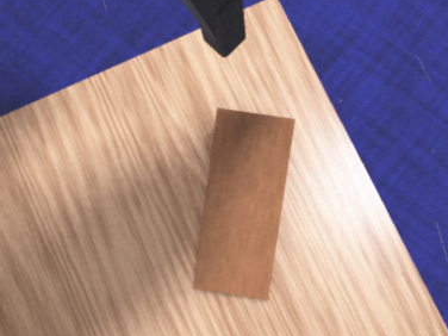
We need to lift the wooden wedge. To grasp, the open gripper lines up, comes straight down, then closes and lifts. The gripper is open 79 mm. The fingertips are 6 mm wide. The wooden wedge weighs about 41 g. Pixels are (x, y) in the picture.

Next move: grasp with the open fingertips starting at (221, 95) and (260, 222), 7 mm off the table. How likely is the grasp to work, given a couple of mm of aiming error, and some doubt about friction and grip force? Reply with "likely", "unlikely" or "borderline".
unlikely
